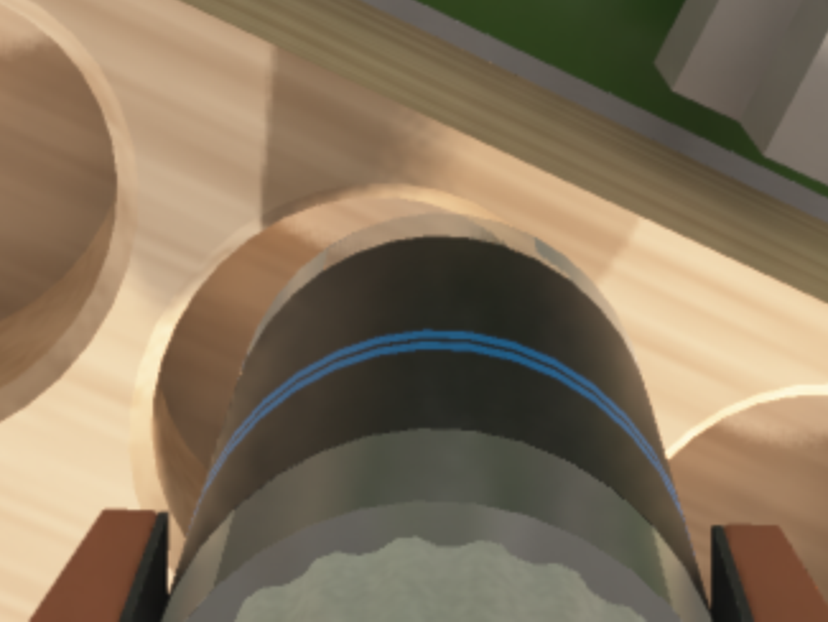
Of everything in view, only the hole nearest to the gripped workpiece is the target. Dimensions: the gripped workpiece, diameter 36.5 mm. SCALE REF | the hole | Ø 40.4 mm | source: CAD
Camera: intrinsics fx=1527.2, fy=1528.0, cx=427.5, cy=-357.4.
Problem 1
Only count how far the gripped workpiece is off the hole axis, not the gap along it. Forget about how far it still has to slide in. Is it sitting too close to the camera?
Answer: Yes

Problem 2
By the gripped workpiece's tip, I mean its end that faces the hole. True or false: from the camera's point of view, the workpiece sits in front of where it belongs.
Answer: True

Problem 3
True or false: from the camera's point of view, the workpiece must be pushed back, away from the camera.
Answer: True

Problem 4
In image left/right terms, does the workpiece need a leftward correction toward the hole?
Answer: Yes

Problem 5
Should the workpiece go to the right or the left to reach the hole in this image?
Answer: The left

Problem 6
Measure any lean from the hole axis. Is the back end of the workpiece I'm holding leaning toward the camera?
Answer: Yes.

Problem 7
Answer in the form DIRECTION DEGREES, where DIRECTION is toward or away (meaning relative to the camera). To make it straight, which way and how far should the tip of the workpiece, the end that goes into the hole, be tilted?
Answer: toward 5

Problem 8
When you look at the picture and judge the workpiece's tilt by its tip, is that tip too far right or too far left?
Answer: The tip is too far right.

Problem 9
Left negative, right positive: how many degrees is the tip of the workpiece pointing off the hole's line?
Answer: 9°
